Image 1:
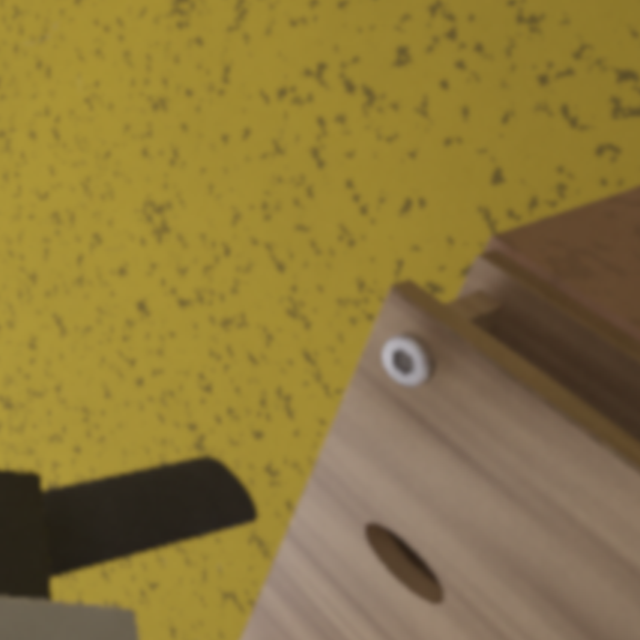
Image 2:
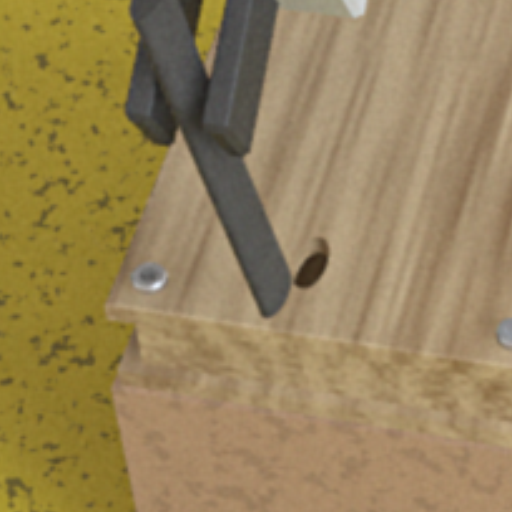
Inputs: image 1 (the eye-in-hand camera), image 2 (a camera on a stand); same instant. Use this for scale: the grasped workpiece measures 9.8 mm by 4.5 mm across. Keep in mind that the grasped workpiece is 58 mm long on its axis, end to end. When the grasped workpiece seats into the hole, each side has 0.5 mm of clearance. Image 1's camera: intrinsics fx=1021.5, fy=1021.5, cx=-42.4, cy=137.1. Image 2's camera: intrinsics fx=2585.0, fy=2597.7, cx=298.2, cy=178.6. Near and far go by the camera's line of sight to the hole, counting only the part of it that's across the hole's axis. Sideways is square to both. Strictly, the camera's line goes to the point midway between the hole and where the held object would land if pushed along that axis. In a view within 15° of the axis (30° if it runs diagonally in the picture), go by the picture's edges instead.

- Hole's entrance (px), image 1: [403, 562]
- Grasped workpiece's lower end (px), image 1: [227, 488]
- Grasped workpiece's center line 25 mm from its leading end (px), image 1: [63, 528]
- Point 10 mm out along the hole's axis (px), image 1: [342, 596]
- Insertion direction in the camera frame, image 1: [0.86, -0.15, 0.49]
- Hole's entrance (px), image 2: [310, 262]
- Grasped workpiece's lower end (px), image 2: [275, 292]
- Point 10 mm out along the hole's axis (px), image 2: [305, 217]
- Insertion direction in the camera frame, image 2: [0.08, 0.69, 0.72]
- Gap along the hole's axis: 11.4 mm
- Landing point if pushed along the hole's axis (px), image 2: [282, 343]
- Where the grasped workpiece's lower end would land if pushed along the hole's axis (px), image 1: [295, 458]
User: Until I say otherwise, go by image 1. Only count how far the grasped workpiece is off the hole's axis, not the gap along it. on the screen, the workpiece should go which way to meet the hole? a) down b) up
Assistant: a
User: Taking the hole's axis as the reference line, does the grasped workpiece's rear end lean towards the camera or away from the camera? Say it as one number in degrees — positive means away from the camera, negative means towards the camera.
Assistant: -10
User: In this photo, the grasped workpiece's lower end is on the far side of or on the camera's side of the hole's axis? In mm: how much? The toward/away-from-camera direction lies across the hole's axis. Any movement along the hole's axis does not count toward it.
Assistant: Far side, 6.8 mm
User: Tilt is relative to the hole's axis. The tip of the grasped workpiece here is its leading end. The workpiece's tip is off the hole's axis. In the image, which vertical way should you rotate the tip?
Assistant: Up
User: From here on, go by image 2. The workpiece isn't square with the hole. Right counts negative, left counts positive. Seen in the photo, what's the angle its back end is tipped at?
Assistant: 11°
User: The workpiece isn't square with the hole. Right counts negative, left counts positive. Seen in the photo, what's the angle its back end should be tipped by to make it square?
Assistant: -11°
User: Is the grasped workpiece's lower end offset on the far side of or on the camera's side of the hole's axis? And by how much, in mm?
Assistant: Camera's side, 15.1 mm
